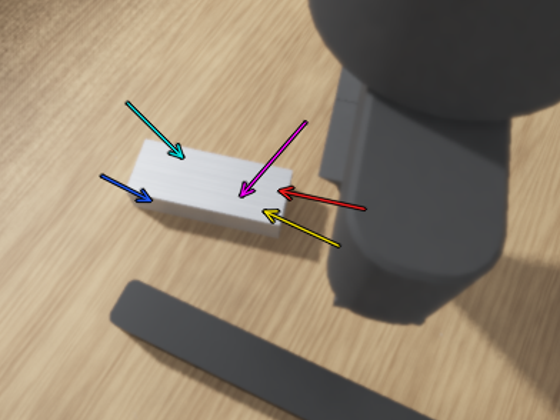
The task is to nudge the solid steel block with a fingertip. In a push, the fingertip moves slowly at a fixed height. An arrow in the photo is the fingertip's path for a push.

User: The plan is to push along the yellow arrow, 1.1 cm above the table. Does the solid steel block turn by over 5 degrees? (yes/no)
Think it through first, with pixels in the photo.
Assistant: The push goes from (338, 245) to (265, 211).
In the photo, it goes mostly left.
The center of mass is at (211, 188).
The push's line passes through the center of mass.
Pushing left, through the center of mass, slides it with almost no turn.
Answer: no
